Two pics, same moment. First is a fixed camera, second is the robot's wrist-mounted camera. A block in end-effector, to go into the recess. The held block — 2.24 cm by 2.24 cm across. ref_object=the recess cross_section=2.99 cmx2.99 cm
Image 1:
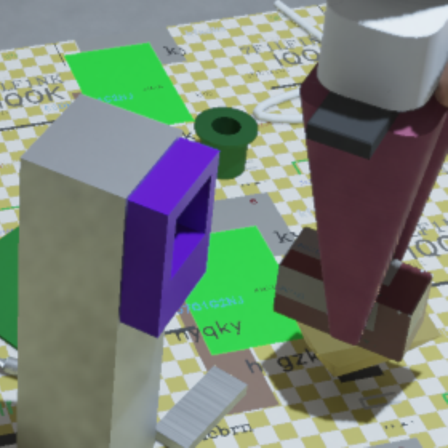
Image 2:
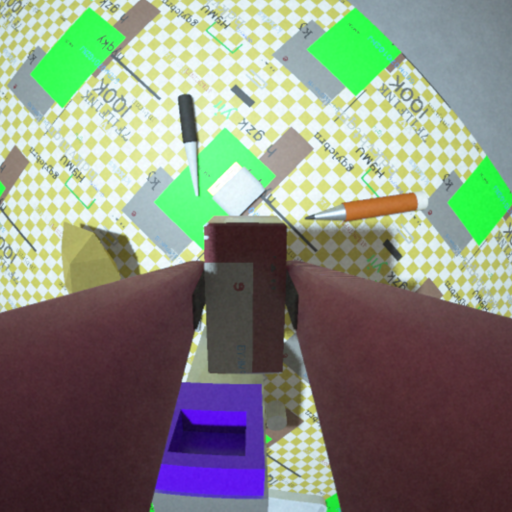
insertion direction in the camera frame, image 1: [-0.83, -0.30, 0.46]
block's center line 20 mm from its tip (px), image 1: x=343, y=289
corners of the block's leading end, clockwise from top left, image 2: x=216, y=344, x=274, y=344, x=279, y=373, x=210, y=373
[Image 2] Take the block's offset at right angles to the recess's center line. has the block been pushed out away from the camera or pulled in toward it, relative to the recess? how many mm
pulled in toward the camera, 14 mm
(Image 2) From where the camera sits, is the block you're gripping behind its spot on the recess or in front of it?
In front
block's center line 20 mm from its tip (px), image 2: x=245, y=301
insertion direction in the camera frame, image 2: [0.00, 0.99, 0.14]
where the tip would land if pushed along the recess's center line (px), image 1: x=175, y=224
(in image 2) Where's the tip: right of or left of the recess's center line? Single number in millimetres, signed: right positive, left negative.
14
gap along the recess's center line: 43 mm
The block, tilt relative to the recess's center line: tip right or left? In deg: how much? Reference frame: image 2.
0 degrees
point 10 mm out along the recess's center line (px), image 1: x=216, y=236
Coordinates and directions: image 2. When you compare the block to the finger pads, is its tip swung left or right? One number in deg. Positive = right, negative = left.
0
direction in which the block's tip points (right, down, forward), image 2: [0.00, 0.99, 0.14]
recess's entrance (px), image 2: x=209, y=431
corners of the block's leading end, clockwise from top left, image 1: x=302, y=228, x=296, y=271, x=272, y=308, x=278, y=264
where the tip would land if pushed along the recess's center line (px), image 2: x=245, y=451
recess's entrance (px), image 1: x=191, y=226
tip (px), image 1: x=287, y=268
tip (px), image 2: x=245, y=358
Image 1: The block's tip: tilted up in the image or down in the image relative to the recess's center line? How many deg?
0 degrees
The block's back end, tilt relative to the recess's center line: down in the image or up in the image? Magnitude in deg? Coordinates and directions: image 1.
0 degrees
